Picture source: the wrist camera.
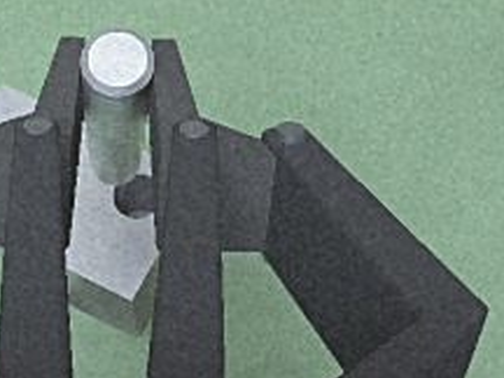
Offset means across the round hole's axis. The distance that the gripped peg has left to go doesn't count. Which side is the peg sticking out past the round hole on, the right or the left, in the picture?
left

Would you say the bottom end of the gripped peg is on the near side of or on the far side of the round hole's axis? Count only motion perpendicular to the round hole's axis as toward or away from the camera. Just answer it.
near side

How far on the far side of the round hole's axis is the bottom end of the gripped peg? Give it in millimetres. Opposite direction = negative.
-3.8

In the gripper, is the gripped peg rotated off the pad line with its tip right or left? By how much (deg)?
0.0 degrees

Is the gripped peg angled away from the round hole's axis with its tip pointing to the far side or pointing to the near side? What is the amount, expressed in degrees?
far side, 8.9 degrees
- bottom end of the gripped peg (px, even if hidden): [115, 162]
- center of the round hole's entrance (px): [137, 195]
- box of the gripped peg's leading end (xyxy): [94, 143, 135, 181]
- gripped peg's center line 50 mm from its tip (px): [116, 99]
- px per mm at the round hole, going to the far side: 3.0
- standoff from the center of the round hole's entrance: 36.6 mm
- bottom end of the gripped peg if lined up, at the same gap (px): [132, 147]
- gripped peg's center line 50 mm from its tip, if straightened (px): [101, 67]
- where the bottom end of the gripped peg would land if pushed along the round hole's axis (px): [122, 209]
